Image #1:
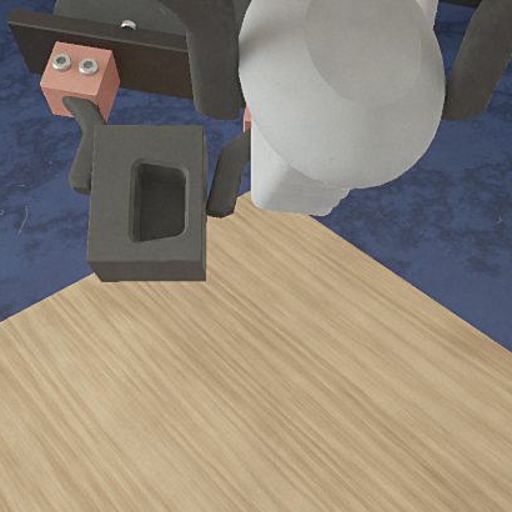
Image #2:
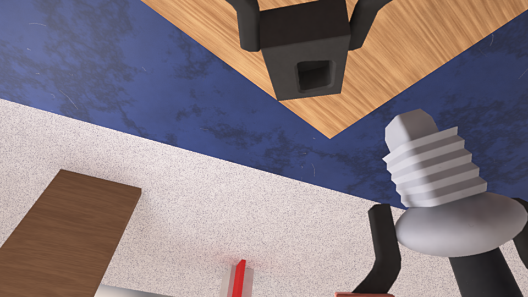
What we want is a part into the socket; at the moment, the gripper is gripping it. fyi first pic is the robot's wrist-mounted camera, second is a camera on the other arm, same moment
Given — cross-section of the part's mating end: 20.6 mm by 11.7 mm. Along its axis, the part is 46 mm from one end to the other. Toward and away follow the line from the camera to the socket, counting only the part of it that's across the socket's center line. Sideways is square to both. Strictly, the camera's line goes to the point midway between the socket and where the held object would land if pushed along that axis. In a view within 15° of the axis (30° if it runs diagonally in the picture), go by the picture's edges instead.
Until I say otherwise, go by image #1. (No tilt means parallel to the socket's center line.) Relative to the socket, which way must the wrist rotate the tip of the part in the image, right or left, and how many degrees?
Right, 13.5 degrees
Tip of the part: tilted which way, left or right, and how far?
13.5° to the left
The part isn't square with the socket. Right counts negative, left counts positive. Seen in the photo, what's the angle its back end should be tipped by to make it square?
13.5°
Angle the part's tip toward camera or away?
toward
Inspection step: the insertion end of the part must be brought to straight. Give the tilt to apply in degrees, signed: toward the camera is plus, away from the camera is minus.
5.2°
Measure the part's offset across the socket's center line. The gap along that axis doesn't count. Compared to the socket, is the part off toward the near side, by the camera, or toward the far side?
Toward the near side, 6 mm.
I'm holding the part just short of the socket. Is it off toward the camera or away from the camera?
It's off toward the camera.
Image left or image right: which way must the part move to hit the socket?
Image left
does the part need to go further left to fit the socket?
yes
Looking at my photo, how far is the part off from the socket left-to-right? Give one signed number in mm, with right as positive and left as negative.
+29 mm
